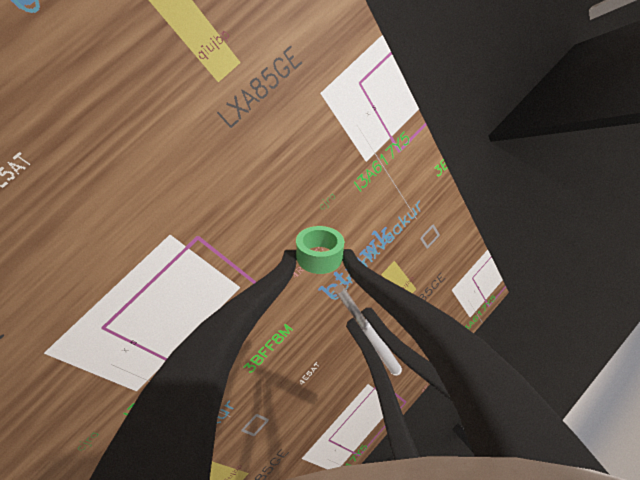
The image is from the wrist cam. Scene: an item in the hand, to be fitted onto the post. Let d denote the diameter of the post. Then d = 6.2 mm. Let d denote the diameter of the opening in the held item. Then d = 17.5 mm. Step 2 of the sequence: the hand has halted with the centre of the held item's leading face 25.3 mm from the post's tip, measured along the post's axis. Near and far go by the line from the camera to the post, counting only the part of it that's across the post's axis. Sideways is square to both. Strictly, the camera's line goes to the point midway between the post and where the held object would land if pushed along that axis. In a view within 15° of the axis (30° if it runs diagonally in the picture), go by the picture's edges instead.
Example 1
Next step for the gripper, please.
Tilt the item's tail end 26° left and 13° away from the camera, pivoting on its leading end. Then push it straight on.
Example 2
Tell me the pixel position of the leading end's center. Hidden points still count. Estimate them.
[319, 257]
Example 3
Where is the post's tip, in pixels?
[338, 288]
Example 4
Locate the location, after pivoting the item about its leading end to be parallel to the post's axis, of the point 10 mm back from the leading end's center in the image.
[310, 244]
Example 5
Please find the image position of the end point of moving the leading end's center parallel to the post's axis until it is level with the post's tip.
[339, 285]
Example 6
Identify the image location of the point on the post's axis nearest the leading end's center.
[319, 260]
